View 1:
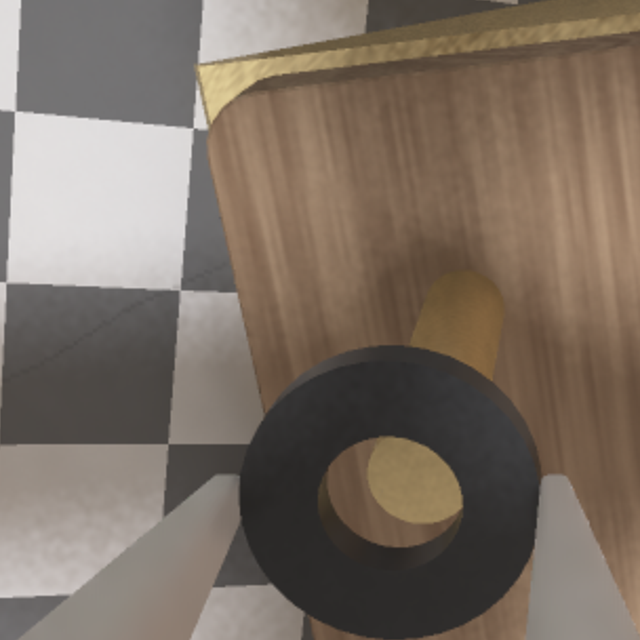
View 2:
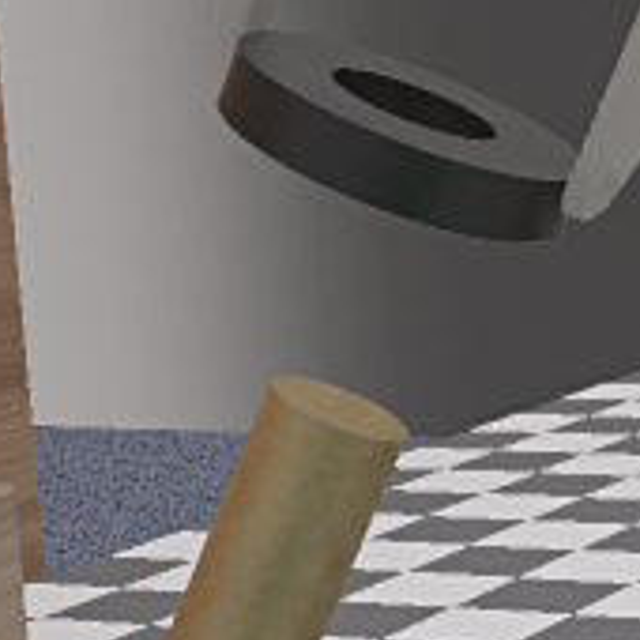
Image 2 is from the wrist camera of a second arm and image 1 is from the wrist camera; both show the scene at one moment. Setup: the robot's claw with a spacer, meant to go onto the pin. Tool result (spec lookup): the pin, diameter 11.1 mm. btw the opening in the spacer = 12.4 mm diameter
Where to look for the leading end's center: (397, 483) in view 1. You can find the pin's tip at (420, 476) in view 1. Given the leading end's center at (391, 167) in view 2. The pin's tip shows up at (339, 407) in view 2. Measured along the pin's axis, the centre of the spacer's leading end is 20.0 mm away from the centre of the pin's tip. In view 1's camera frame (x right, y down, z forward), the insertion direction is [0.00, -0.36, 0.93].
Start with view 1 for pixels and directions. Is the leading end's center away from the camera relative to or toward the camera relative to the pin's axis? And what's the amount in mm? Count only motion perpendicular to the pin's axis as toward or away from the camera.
8.5 mm toward
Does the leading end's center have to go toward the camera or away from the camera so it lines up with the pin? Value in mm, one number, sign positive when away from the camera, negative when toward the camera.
8.5
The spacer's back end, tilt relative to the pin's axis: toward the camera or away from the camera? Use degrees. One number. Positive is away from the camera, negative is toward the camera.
-4
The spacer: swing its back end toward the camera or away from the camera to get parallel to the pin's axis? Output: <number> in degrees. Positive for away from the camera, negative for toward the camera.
4
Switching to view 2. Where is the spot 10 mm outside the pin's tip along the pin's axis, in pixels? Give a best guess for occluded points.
(389, 288)
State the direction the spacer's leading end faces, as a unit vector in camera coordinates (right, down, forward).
[-0.38, 0.89, 0.26]
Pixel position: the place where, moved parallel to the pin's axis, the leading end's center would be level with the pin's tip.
(288, 418)
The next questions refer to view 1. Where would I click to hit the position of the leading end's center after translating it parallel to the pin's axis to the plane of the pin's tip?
(422, 398)
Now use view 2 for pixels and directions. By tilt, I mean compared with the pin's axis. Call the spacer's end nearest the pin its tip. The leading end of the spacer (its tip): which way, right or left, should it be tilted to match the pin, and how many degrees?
Left, 2°
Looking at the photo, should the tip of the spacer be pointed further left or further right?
It should be pointed further left.
